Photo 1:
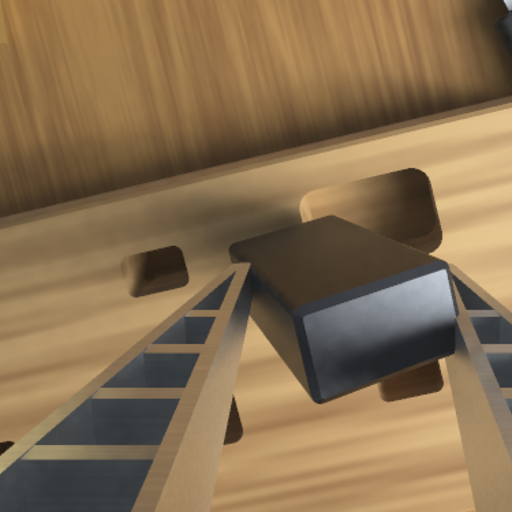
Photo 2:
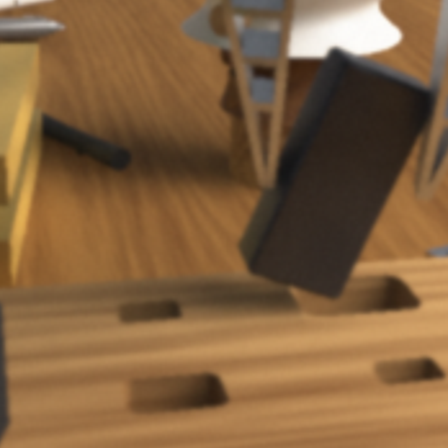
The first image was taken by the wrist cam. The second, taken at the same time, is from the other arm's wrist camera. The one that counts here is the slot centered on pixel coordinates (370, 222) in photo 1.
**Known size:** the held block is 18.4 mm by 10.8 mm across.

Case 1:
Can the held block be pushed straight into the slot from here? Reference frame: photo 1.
Not yet. Swing the held block's rear end 21.7 deg left and 3.7 deg down in the image, pivoting on its tip. Shift the held block 13.1 mm right and 5.1 mm up in the image. Then slide it straight in.
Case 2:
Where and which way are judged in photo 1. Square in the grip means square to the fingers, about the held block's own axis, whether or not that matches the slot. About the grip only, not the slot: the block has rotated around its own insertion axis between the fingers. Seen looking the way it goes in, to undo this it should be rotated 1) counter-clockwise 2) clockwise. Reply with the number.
2
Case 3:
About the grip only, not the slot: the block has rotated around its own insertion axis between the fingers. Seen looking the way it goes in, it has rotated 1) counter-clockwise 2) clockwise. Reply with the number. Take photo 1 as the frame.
1
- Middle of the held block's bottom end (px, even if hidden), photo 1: (289, 259)
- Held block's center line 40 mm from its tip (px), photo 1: (382, 330)
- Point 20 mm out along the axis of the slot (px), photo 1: (369, 252)
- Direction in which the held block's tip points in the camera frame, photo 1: [-0.32, -0.03, 0.95]
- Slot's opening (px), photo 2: (355, 295)
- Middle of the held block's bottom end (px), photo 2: (286, 275)
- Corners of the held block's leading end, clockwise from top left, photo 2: (239, 251), (320, 277), (333, 300), (249, 273)
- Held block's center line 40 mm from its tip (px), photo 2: (383, 73)
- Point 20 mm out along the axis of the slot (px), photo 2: (362, 194)
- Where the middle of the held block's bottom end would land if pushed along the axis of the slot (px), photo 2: (284, 305)
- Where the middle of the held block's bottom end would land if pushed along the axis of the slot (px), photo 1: (293, 250)
